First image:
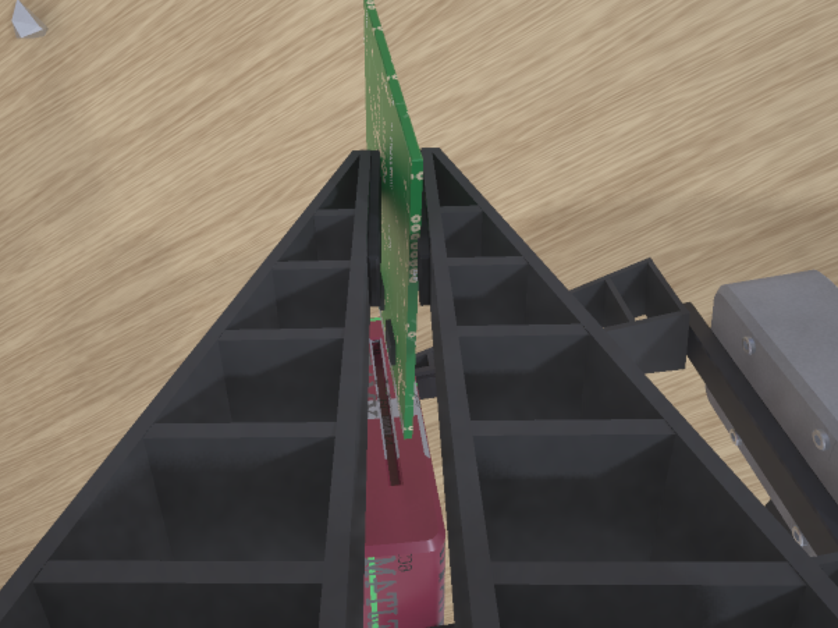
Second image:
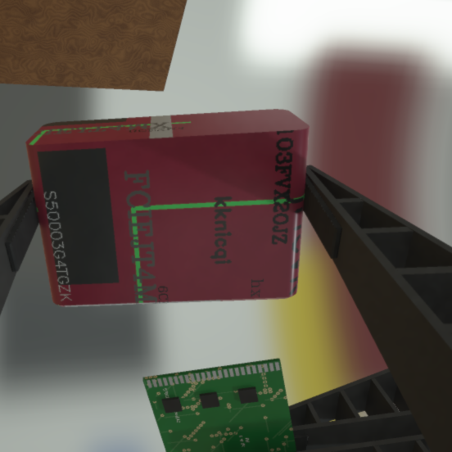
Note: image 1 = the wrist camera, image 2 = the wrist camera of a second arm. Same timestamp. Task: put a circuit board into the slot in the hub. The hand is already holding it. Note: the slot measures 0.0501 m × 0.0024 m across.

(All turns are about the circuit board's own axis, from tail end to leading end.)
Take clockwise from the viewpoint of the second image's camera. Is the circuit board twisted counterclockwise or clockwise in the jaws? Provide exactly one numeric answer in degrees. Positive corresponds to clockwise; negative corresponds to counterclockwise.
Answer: +8
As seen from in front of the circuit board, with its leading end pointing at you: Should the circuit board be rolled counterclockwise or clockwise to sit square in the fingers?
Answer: Counterclockwise
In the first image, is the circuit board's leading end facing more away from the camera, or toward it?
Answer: Away
